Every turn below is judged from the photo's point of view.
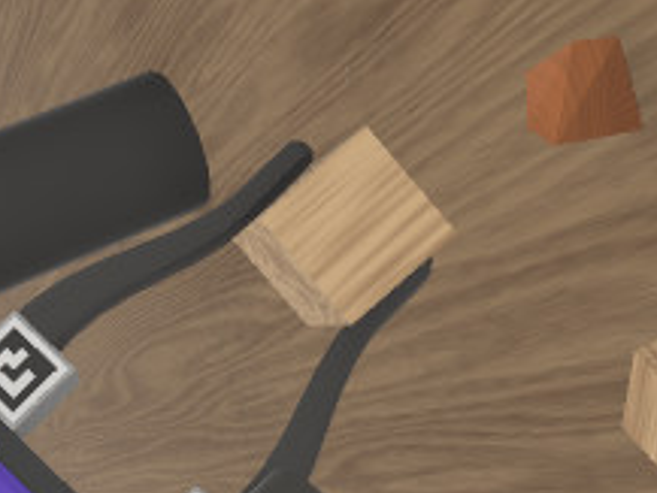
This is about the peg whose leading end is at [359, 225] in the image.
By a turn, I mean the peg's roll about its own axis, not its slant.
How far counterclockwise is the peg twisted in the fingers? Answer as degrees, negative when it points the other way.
-5
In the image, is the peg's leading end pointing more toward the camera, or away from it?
toward
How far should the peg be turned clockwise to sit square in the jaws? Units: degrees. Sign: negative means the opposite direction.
-5
